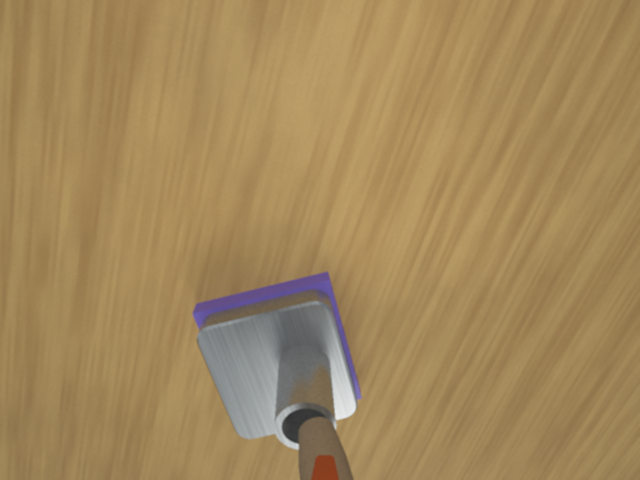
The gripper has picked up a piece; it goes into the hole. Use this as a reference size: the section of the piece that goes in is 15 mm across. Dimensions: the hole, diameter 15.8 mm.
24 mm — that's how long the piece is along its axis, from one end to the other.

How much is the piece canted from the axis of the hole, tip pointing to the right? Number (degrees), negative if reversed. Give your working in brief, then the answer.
Tip at (316, 430)
10 mm back along its center line: (321, 456)
If it were straight, that would be at (317, 455)
The difference has a component of 4.1 px to the right
At about 3.22 px/mm, that's 4.1 / 3.22 = 1.3 mm
Its tail end leans asin(1.3 / 10) = 7° that way, so its tip points to the left
Answer: -7

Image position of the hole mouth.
(305, 426)

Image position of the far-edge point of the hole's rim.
(306, 444)

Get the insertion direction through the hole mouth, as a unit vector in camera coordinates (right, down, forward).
[-0.05, -0.38, 0.92]

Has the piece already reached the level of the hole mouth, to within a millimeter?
yes

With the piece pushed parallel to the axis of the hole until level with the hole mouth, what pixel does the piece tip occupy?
(316, 428)

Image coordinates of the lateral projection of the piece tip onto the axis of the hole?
(305, 429)
